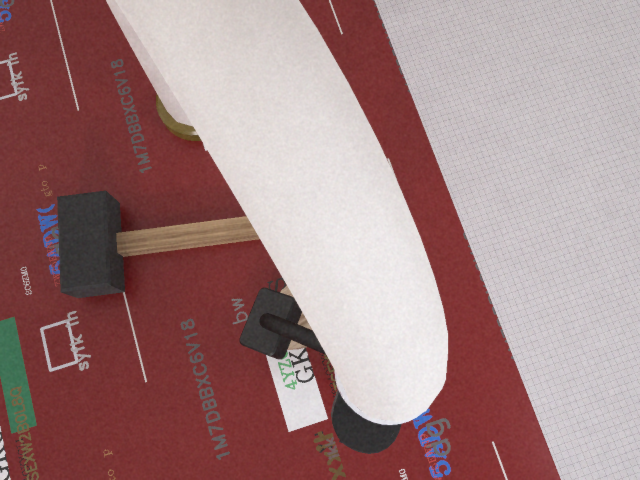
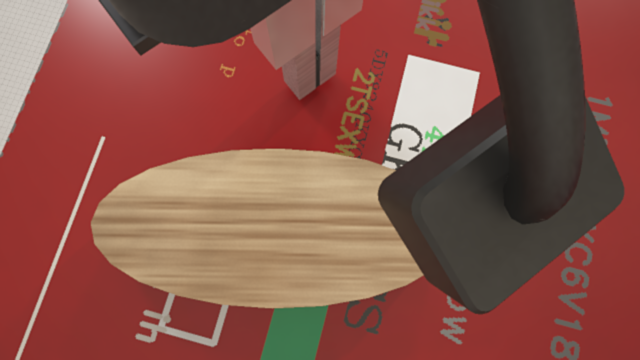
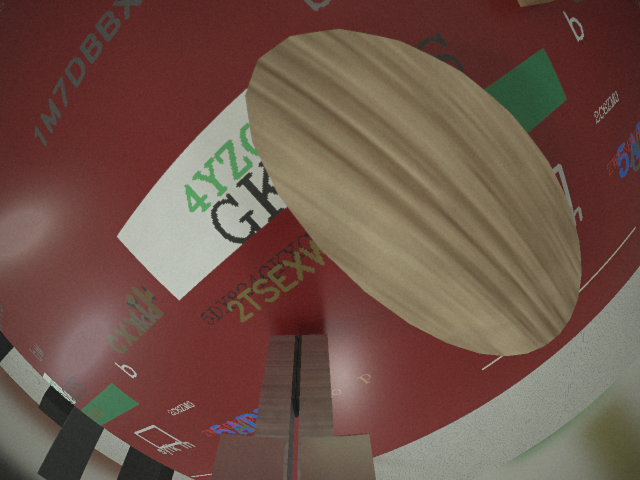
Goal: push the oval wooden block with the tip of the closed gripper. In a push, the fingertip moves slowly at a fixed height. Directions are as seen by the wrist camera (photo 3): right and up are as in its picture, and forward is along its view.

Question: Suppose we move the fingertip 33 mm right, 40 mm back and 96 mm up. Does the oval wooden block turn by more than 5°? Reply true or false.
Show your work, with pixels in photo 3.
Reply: The push goes from (299, 346) to (390, 101).
In photo 3, it goes mostly up.
The center of mass is at (466, 229). Projected to the push's height, it's at (457, 222).
The push's line passes left of the center of mass.
Pushing up, left of the center of mass, turns it clockwise.
Answer: true
